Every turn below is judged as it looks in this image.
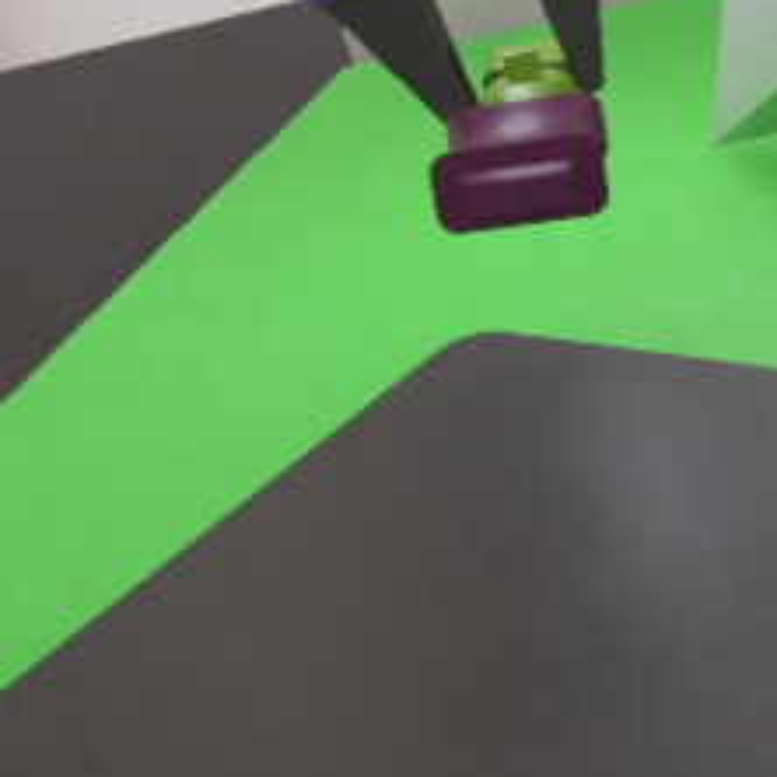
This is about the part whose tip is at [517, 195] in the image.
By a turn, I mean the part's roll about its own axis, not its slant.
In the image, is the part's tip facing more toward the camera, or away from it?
Toward
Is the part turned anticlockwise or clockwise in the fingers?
Clockwise
